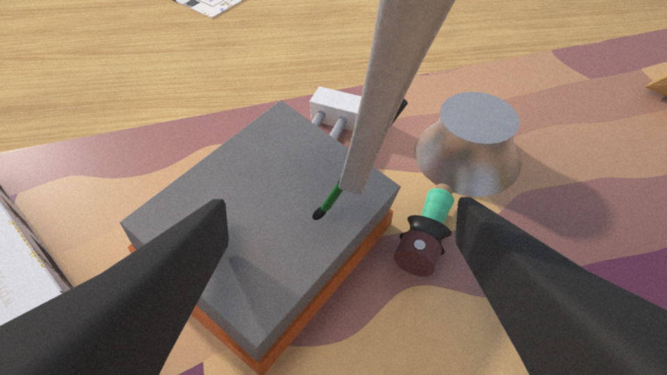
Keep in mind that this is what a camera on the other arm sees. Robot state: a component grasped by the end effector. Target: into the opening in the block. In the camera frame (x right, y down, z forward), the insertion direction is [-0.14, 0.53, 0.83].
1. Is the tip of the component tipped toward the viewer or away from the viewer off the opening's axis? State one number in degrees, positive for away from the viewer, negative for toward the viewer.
-29
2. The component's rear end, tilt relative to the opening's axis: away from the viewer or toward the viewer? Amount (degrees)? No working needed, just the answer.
away, 29°
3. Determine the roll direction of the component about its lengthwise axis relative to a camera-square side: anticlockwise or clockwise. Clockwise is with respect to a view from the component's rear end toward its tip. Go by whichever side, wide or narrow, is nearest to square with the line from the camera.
clockwise
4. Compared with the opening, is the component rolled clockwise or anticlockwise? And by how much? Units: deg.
clockwise, 1°
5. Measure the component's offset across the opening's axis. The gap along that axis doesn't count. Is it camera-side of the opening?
Yes.
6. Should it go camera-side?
No.
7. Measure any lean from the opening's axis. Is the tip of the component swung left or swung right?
It's swung left.
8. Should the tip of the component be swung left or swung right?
It should be swung right.
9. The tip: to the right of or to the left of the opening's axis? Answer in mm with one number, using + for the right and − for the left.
+1.6
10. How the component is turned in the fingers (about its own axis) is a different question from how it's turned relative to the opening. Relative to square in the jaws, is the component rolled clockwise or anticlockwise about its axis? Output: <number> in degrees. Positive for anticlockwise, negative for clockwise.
-29
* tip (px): [325, 208]
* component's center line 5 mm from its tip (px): [333, 197]
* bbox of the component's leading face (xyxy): [320, 204, 330, 211]
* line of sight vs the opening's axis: 30°
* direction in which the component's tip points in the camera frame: [-0.50, 0.75, 0.44]
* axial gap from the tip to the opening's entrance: 6.6 mm
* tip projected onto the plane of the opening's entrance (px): [323, 217]
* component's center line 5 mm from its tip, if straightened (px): [327, 200]
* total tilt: 33°
